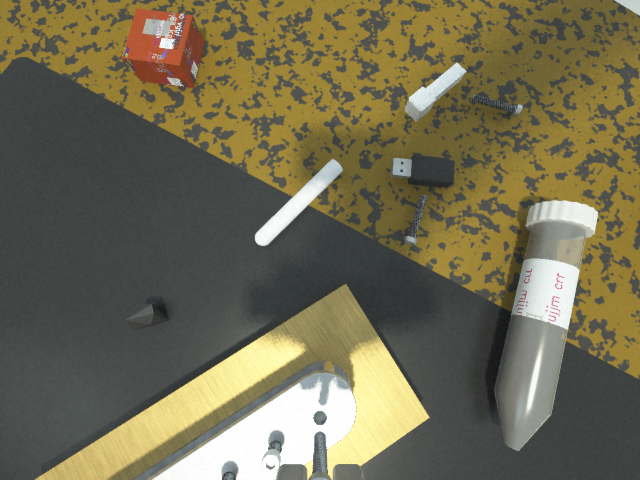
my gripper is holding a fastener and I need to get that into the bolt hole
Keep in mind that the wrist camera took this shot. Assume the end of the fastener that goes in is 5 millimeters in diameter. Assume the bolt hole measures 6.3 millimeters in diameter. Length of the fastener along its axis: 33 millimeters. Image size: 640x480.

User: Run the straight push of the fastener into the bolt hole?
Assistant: Yes. It's lined up and straight, so guide it straight in.
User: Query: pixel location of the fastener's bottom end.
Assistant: (320, 437)
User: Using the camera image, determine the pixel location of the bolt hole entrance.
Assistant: (320, 418)
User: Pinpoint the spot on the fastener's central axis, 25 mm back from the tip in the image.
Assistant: (320, 476)
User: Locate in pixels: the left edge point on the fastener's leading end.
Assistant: (313, 437)
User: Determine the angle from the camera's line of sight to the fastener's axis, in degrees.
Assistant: 24°
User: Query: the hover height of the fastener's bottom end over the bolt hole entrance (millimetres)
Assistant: 19 mm
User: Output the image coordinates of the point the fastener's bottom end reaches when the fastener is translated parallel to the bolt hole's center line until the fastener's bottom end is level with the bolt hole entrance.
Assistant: (320, 417)
